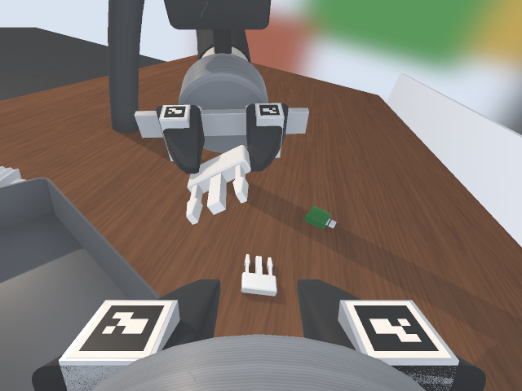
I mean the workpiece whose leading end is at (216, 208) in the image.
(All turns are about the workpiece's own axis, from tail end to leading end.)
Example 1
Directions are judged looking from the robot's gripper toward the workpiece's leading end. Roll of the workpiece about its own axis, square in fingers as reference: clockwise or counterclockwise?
Clockwise
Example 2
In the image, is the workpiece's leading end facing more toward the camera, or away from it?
Toward
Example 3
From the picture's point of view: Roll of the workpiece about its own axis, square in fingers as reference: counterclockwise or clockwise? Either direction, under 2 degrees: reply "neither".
Counterclockwise
